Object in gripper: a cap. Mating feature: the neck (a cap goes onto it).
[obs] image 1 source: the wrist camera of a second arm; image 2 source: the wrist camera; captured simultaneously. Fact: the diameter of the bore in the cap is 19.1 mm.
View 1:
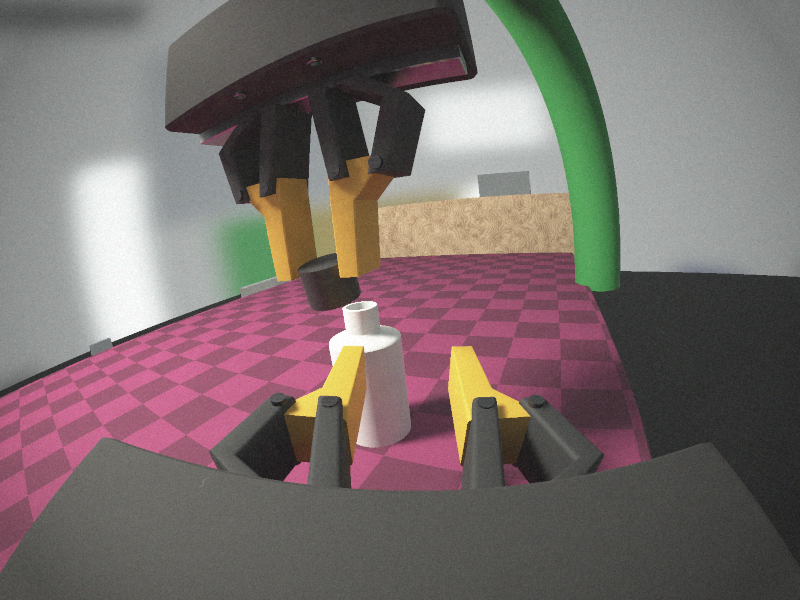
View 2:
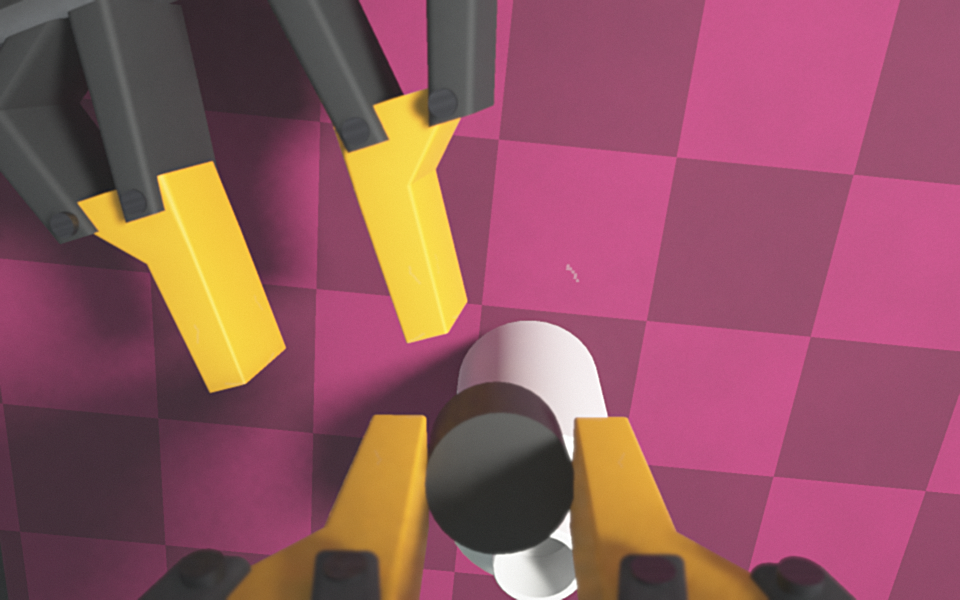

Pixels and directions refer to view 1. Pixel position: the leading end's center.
x=335, y=298
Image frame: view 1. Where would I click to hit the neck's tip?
x=359, y=305
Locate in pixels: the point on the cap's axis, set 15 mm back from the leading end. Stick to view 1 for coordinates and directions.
x=325, y=264
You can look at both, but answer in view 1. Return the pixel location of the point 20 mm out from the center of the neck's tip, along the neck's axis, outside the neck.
x=354, y=268
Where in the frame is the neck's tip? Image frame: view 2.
x=539, y=567
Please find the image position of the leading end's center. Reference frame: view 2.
x=496, y=445
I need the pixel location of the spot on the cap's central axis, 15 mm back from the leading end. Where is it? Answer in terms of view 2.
x=499, y=481
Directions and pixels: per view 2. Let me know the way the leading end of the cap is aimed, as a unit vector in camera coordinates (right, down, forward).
[-0.02, -0.18, 0.98]
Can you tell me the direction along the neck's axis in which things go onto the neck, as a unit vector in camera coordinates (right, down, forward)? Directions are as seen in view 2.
[0.02, -0.37, 0.93]
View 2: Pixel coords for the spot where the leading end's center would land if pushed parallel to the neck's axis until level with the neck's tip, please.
x=496, y=405
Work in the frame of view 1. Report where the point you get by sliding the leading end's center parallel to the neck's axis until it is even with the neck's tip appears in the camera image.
x=340, y=330
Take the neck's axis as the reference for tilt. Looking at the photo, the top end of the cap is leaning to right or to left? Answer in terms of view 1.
left
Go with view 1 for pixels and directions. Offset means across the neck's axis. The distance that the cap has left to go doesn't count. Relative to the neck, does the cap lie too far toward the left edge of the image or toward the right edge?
It lies too far toward the left edge.
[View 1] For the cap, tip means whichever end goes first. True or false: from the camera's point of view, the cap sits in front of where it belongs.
True
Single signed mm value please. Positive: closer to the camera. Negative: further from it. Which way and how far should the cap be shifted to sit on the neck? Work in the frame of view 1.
-35.1
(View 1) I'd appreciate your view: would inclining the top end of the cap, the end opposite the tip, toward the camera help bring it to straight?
No
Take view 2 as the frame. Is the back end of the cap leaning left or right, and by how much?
Right, 3°
